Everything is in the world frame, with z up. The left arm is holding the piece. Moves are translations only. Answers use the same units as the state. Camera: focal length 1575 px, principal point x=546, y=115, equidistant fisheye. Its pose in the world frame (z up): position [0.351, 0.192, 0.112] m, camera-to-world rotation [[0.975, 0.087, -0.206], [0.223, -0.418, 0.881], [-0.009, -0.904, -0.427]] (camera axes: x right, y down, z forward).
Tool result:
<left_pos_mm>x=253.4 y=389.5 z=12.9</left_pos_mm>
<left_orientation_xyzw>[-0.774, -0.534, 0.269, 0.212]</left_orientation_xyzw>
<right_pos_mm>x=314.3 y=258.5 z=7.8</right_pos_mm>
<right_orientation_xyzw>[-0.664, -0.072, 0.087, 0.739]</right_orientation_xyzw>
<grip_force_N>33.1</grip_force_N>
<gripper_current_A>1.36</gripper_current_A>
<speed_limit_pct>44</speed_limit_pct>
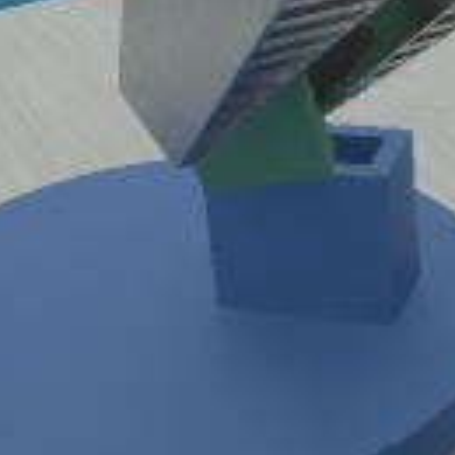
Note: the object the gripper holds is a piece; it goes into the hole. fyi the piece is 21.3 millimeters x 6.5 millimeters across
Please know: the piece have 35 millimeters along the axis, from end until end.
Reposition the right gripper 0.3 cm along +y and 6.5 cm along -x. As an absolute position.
x=249.3 y=261.5 z=7.8
